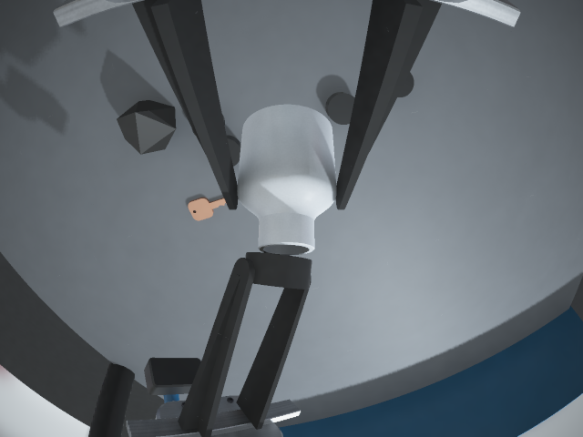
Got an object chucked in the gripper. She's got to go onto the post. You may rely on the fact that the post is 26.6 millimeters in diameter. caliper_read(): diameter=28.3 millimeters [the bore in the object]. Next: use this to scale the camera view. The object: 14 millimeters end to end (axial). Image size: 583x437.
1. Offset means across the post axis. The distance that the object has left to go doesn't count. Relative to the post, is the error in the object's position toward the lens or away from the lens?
Away from the lens

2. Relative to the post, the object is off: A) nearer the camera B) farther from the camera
B

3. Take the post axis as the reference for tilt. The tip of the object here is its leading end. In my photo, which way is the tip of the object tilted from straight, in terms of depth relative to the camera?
Toward the camera

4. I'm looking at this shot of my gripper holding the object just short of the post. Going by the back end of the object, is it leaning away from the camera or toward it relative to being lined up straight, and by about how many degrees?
Away from the camera, 7°

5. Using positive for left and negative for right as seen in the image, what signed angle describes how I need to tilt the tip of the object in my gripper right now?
6°

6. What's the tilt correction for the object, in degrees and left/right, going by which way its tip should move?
6° left
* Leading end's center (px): (279,256)
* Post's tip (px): (286,249)
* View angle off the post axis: 78°
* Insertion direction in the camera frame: [0.01, -0.96, 0.28]
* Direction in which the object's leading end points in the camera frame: [0.11, -0.98, 0.17]
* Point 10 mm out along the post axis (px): (286,271)
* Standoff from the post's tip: 0.0026 m
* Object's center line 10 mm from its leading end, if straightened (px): (278,277)
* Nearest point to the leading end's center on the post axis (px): (286,255)
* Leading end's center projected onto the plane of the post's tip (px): (279,251)
